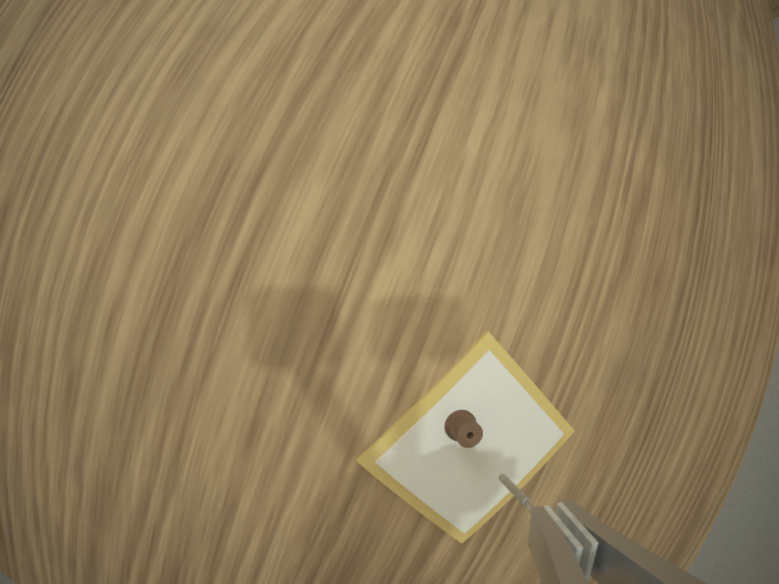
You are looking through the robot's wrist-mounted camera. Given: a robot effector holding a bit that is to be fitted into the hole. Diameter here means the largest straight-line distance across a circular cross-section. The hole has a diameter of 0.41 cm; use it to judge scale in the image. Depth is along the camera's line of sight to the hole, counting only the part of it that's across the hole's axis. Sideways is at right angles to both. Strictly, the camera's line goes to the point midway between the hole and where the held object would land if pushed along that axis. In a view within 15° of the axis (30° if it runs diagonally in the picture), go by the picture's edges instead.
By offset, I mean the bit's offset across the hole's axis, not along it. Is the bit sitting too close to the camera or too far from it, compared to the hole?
Too far
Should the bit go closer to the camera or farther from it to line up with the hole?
Closer
